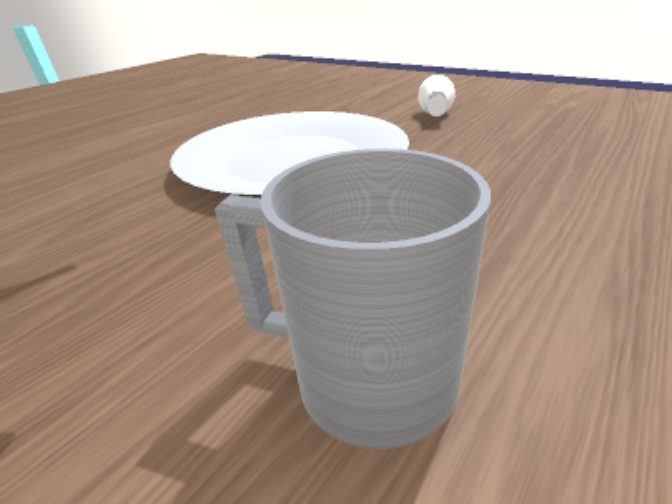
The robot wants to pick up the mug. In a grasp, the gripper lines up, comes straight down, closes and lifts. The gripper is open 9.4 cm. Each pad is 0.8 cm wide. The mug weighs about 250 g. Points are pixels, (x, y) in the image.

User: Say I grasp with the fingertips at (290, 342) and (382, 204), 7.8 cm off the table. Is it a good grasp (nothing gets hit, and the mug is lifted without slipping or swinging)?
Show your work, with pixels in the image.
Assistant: Way in: a finger hits the mug at (390, 151).
Answer: No
